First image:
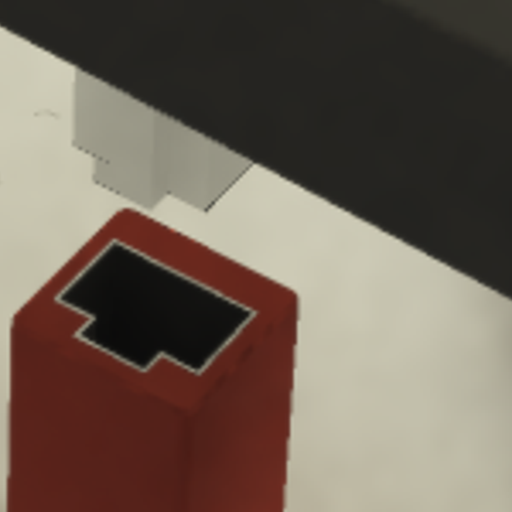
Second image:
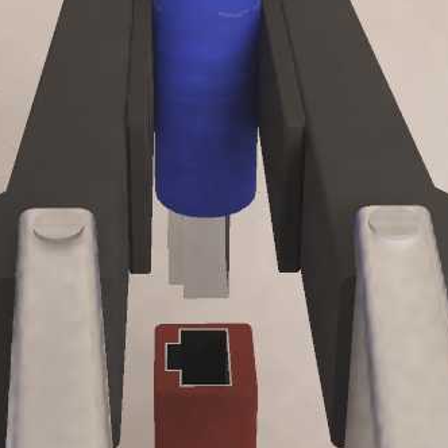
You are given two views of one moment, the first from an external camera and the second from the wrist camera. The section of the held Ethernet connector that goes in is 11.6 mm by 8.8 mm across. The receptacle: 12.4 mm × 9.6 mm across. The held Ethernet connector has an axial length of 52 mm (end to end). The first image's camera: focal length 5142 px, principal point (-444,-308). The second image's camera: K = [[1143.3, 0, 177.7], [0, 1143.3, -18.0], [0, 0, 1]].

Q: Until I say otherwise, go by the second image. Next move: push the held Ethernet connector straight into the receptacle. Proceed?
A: Yes. It's lined up and straight, so slide it straight in.
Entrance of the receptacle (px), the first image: (155,306)
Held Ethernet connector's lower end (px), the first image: (163,156)
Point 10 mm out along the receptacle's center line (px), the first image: (160,211)
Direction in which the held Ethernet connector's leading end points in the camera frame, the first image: [0.04, 0.78, 0.63]
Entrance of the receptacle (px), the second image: (204,356)
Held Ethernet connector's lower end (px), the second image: (204,274)
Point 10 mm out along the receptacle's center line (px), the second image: (204,305)
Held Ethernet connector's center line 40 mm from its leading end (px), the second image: (206,36)
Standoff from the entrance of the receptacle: 16 mm
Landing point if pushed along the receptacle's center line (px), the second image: (204,357)
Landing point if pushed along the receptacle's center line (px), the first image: (156,306)

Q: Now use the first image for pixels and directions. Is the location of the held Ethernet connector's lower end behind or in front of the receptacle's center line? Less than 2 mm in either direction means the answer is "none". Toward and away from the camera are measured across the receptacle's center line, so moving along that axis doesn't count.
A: none
